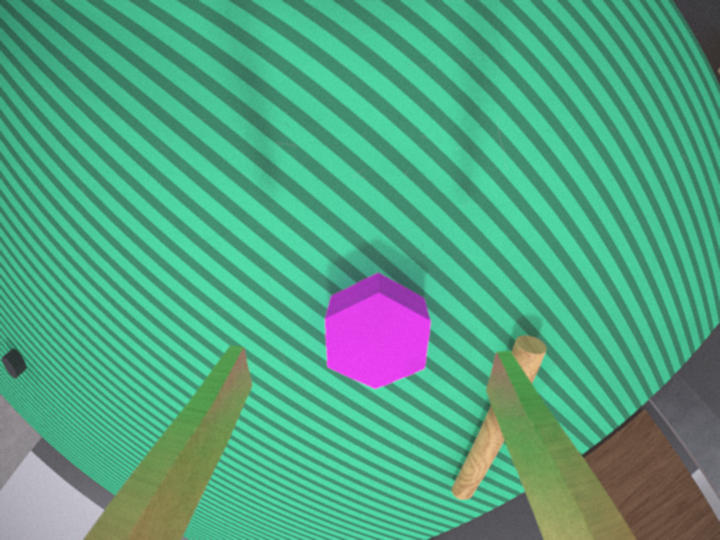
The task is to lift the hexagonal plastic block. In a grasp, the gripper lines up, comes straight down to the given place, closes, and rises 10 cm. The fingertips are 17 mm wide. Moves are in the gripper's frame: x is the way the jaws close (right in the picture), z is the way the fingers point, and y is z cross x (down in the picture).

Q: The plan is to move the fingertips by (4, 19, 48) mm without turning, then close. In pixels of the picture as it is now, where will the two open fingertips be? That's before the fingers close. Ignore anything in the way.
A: (294, 338) and (463, 340)

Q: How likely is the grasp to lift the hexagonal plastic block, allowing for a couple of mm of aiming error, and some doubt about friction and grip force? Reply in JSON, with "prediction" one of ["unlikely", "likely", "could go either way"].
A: {"prediction": "could go either way"}
